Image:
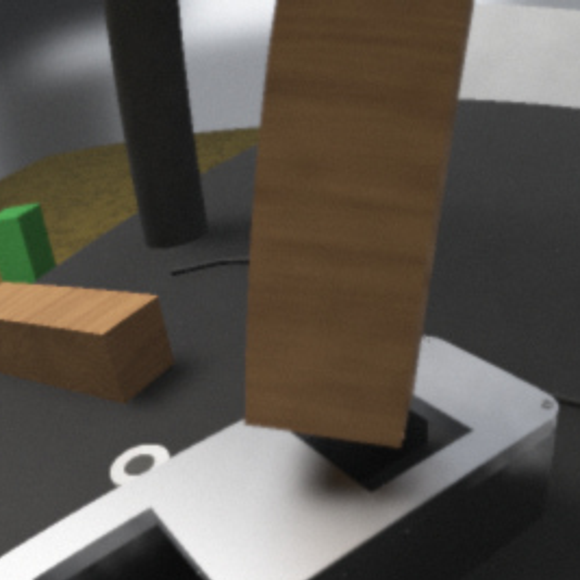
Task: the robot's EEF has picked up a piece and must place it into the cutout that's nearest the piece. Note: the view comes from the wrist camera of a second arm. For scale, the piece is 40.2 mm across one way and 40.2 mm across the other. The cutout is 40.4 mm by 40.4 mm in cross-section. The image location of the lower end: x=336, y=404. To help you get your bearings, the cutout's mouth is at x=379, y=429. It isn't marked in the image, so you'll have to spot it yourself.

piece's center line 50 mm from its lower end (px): x=354, y=224
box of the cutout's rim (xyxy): [287, 378, 474, 493]
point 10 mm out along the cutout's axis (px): x=377, y=402
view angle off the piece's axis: 66°
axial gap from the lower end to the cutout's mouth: 16.0 mm
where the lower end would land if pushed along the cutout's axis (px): x=341, y=449
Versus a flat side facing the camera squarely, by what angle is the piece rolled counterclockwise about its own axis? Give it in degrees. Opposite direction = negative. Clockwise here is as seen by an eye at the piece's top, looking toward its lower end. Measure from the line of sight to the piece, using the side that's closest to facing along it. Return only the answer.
-9
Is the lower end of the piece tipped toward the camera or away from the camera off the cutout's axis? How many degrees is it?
toward, 10°
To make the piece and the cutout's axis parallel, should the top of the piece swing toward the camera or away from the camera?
toward
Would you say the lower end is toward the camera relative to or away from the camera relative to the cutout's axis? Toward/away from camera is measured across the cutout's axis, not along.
toward
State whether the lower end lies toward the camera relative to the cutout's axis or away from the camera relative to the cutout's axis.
toward
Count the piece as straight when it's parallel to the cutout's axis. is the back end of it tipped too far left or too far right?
right
